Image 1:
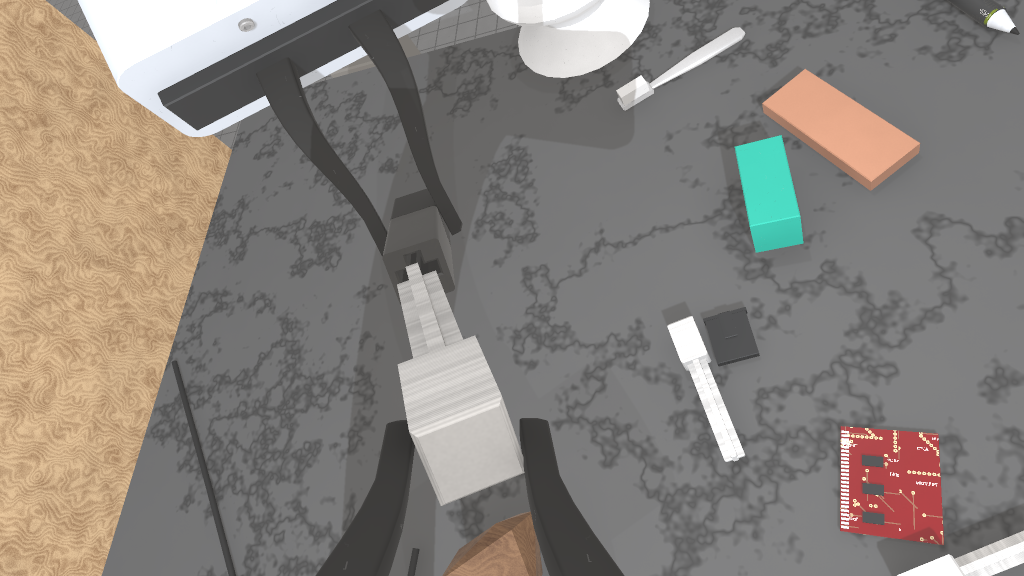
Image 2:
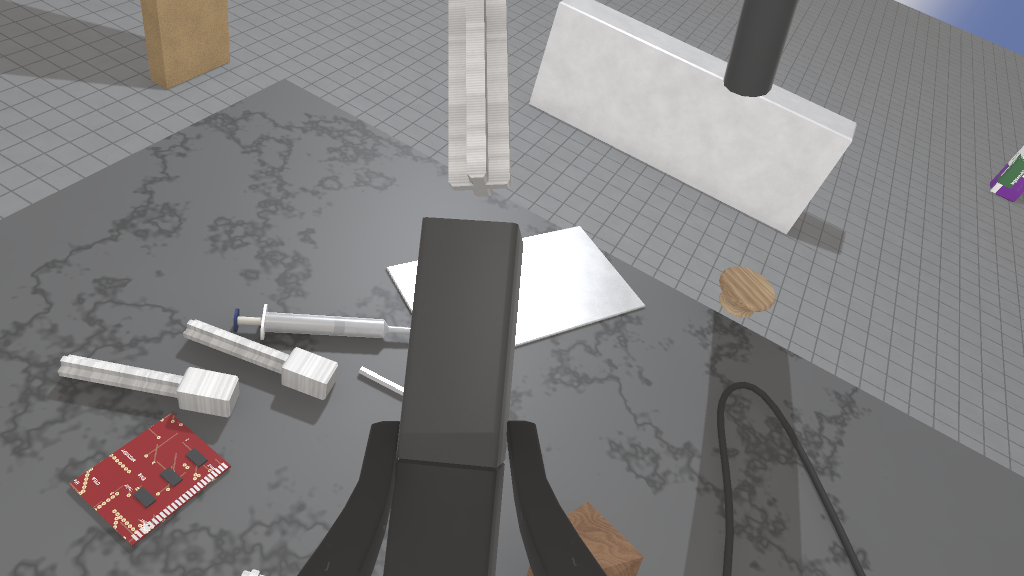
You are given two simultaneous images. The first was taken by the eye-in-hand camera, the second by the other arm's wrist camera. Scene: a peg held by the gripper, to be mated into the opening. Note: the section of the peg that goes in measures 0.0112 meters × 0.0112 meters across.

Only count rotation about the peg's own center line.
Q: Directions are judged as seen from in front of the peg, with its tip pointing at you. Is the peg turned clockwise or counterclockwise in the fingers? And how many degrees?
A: 18 degrees clockwise
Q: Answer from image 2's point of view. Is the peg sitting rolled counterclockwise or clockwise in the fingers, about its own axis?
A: Clockwise
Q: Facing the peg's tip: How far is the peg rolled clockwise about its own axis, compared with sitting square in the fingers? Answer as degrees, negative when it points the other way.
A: +18
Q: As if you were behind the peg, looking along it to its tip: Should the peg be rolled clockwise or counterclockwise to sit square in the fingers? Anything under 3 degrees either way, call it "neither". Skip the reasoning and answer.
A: Clockwise
